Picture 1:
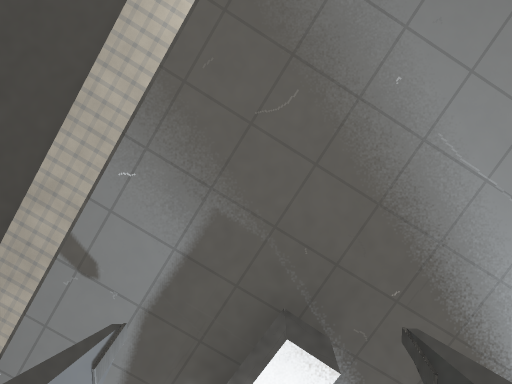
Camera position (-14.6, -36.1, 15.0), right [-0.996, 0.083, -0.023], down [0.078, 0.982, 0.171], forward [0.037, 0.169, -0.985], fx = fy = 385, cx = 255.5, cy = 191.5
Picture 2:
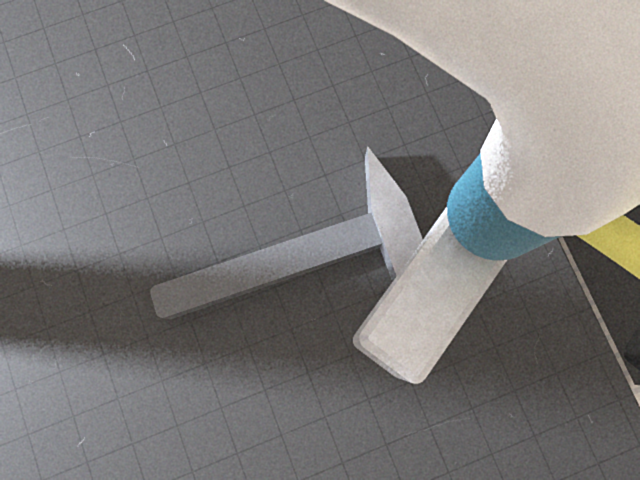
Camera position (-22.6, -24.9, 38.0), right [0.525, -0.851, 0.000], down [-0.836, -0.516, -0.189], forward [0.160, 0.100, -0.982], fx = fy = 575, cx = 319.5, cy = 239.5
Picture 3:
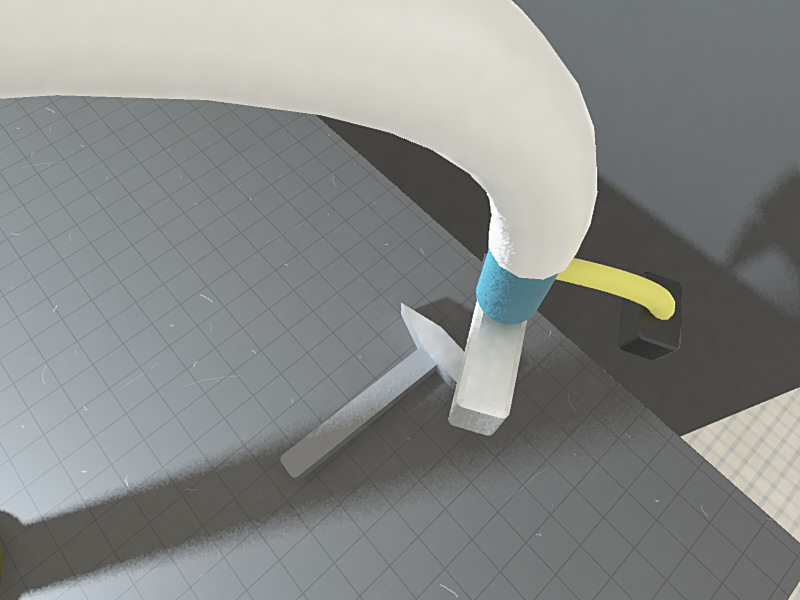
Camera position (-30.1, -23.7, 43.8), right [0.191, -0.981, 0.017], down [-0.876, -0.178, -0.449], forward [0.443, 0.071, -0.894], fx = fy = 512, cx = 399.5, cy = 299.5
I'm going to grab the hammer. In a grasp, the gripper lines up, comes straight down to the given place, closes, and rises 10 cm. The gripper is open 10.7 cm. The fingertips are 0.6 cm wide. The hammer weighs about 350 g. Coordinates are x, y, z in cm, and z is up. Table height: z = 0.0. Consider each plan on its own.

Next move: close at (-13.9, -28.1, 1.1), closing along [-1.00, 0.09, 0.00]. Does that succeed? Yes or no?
No

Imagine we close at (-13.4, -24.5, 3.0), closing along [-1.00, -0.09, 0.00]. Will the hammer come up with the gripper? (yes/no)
no

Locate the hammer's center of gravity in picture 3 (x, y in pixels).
(433, 357)

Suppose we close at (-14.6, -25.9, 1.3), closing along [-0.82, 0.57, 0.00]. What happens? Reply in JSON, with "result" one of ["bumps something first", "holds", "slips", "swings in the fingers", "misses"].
{"result": "holds"}

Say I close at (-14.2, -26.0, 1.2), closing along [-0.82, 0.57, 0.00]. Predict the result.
It's held firmly, and lifts cleanly.
